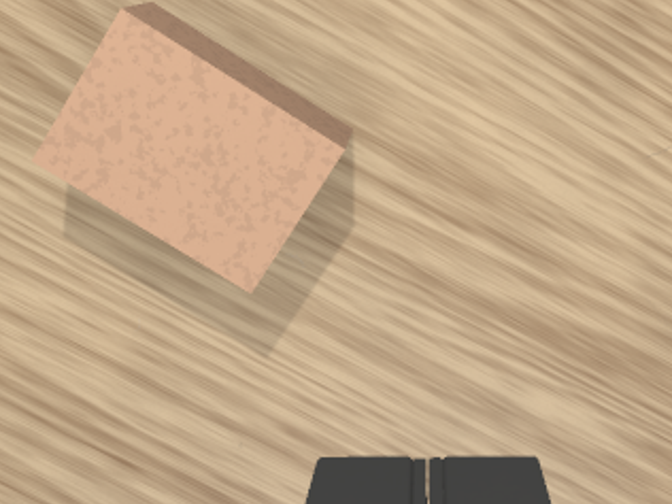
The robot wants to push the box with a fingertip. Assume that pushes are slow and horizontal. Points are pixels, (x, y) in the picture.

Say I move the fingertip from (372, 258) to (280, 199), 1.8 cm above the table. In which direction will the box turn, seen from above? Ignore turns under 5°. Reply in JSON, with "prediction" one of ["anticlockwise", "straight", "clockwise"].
{"prediction": "straight"}
